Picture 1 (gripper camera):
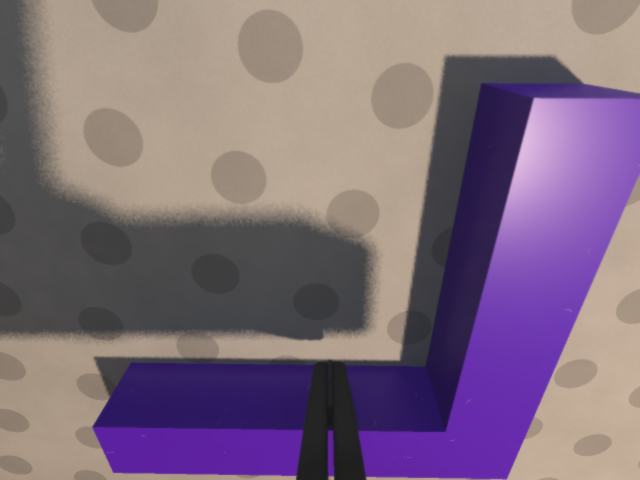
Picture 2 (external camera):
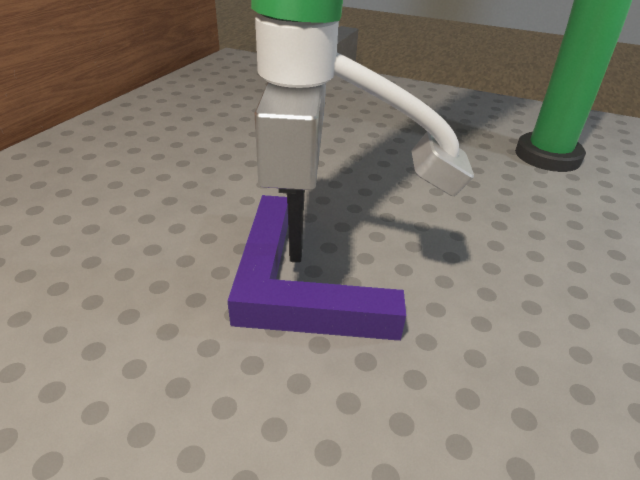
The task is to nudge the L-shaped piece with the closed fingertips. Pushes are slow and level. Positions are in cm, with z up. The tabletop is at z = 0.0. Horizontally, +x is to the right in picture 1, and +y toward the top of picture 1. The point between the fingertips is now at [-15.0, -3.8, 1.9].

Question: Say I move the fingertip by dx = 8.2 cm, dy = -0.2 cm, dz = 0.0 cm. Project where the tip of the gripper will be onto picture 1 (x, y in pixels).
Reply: [550, 375]

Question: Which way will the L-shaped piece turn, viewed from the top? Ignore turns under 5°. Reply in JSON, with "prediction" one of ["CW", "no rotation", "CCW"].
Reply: {"prediction": "no rotation"}

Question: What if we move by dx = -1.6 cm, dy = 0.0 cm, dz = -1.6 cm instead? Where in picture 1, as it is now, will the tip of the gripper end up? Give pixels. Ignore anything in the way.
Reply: [290, 338]
